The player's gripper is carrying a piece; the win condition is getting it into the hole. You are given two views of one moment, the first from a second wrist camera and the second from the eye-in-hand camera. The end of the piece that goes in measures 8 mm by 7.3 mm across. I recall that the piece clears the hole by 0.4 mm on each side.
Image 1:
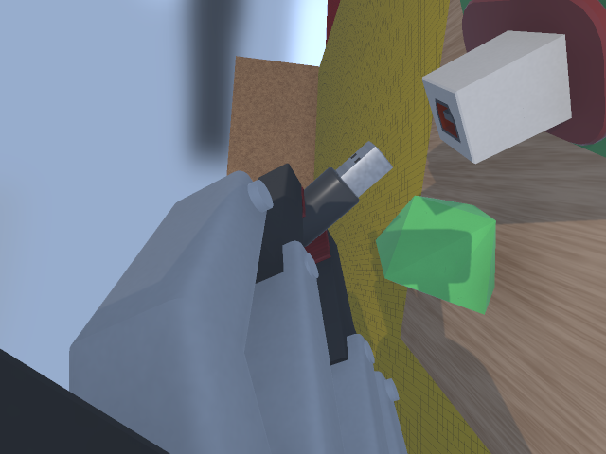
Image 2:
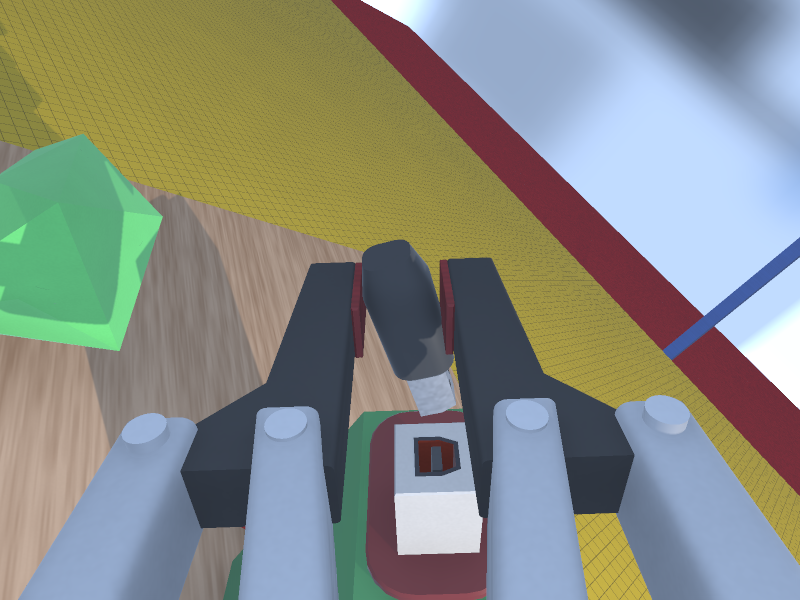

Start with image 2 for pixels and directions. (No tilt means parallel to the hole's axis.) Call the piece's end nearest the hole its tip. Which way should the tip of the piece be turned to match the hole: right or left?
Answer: Left
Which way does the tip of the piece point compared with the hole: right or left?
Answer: Right
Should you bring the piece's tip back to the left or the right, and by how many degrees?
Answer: The left, 13.2°
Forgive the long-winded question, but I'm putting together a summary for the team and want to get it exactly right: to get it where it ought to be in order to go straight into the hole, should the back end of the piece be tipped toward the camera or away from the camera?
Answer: Away
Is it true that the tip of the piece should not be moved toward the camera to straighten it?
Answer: No
